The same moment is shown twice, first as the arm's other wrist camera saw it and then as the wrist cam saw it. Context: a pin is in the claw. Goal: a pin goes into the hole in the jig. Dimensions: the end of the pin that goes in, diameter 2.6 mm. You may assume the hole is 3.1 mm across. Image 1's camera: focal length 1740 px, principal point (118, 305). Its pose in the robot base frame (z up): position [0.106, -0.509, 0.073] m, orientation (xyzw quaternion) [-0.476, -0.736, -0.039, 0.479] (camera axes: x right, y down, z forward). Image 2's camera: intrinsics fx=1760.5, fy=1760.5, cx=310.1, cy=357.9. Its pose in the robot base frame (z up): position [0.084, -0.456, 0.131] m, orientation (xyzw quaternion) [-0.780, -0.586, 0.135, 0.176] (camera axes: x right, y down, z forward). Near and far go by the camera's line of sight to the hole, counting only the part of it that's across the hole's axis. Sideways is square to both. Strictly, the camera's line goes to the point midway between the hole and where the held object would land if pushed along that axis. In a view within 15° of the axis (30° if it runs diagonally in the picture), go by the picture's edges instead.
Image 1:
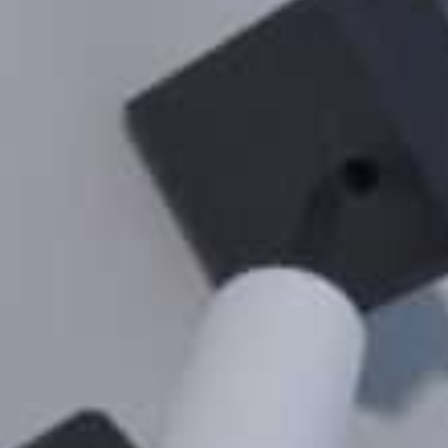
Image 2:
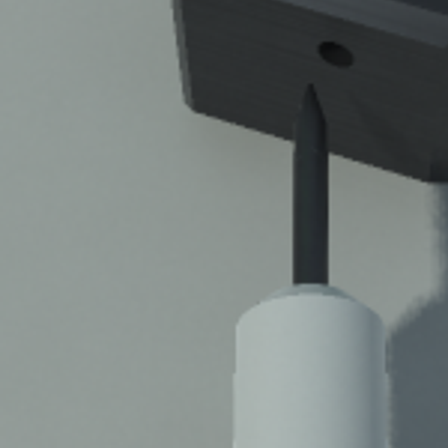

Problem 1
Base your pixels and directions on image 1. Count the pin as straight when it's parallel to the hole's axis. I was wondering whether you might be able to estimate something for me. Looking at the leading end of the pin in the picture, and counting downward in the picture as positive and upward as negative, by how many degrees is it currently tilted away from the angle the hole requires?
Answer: -20.0°
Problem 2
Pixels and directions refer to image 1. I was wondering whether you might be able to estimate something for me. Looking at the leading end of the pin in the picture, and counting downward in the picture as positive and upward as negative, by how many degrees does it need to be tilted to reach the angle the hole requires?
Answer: +20.0°
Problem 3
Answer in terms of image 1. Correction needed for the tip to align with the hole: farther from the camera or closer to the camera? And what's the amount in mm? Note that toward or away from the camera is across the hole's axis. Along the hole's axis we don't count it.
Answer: 1 mm closer
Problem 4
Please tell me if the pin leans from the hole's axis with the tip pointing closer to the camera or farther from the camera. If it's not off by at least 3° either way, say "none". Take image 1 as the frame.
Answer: none
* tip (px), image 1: (332, 176)
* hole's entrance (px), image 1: (358, 176)
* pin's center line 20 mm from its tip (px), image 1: (288, 321)
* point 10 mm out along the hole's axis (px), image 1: (311, 206)
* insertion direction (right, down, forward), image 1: [0.46, -0.28, 0.84]
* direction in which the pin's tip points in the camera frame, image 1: [0.25, -0.55, 0.80]
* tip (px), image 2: (310, 84)
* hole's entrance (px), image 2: (335, 54)
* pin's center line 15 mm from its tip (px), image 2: (310, 251)
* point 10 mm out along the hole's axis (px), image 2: (291, 157)
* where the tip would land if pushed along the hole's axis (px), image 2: (323, 55)
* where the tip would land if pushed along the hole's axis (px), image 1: (346, 168)
